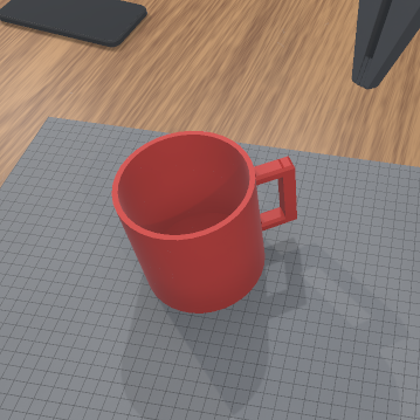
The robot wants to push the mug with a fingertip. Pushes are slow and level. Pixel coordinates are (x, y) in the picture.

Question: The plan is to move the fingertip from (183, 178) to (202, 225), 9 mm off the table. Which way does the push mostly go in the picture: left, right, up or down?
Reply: down

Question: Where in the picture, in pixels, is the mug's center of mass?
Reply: (206, 227)

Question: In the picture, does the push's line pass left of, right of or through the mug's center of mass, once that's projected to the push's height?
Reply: Through it

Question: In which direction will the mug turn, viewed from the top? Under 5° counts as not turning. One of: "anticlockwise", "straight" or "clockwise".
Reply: straight
